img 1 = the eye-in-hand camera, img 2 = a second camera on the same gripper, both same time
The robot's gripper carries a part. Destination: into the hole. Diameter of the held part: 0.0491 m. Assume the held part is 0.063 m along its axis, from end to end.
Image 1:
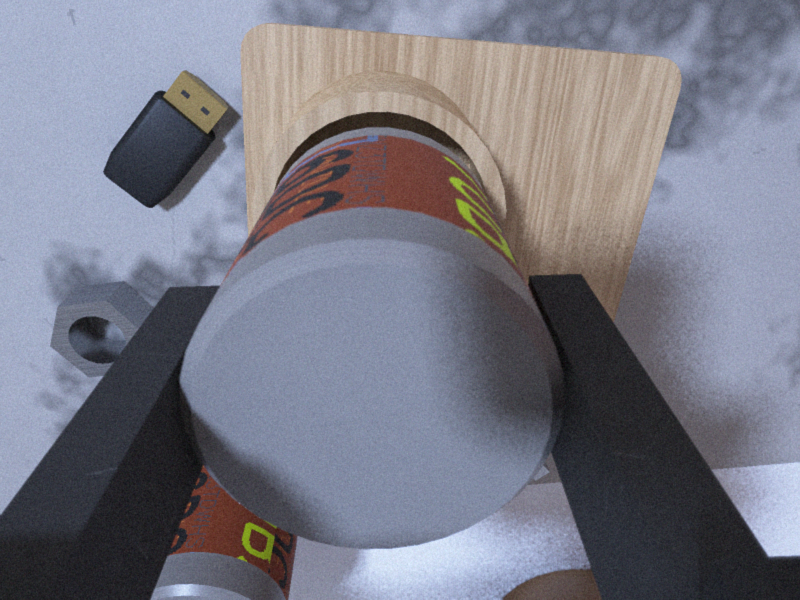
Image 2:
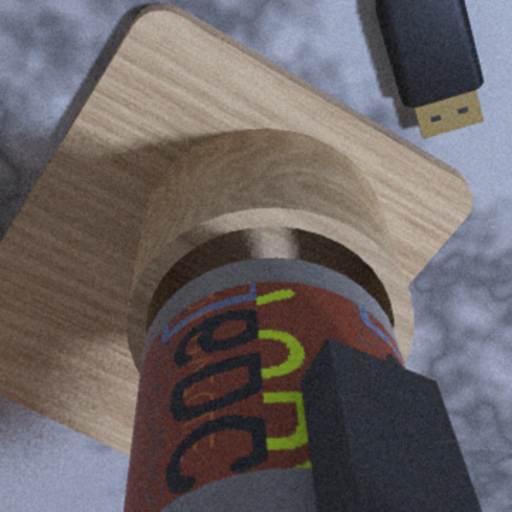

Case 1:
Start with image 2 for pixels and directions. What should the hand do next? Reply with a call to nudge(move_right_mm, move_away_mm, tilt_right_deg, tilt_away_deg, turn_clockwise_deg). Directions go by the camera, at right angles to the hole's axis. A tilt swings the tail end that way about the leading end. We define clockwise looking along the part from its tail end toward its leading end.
nudge(0.5, 0.3, -1, 1, 0)
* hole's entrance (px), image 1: (380, 223)
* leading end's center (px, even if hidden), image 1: (380, 239)
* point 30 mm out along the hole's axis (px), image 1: (381, 280)
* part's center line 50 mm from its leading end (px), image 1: (375, 369)
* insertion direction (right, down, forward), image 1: [-0.03, -0.47, 0.88]
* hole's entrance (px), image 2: (269, 332)
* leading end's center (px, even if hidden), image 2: (269, 360)
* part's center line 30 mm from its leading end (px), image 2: (280, 485)
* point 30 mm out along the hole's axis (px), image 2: (278, 447)
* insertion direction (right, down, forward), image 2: [0.03, -0.39, 0.92]
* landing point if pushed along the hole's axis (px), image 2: (267, 331)
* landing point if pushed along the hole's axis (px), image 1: (380, 225)
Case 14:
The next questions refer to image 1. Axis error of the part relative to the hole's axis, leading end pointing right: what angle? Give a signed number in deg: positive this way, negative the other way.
1
